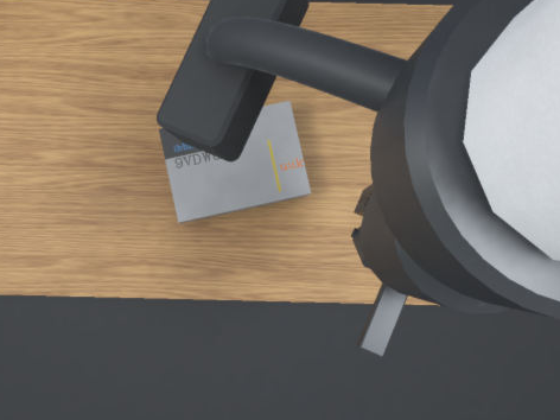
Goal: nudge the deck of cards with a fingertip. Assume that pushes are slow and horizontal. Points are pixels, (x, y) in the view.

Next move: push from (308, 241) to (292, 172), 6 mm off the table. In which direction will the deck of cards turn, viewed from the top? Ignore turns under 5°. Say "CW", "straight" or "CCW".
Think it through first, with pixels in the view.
In the view, it goes mostly up.
The center of mass is at (234, 162).
The push's line passes right of the center of mass.
Pushing up, right of the center of mass, turns it counterclockwise.
Answer: CCW
